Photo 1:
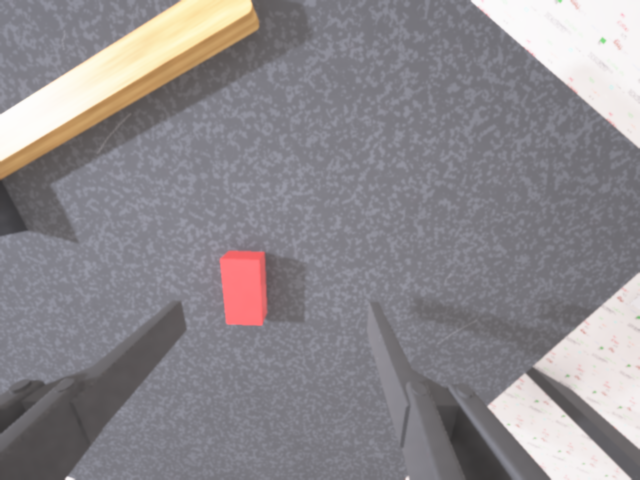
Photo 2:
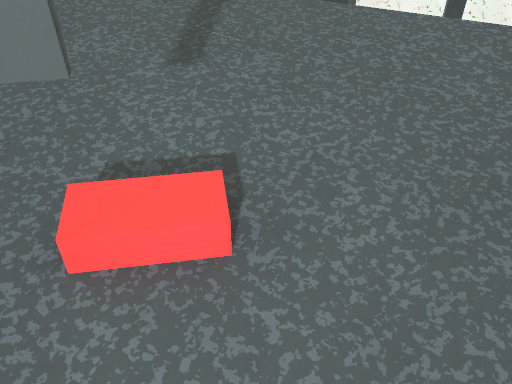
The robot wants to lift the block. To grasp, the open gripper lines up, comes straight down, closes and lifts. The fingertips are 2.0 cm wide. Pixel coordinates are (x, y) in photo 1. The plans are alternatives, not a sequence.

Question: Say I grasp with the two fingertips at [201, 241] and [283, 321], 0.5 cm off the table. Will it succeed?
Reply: Yes

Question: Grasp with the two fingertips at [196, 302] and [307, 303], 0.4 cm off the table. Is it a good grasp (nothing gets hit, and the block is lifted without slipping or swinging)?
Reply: Yes.

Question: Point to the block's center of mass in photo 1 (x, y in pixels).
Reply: [245, 288]
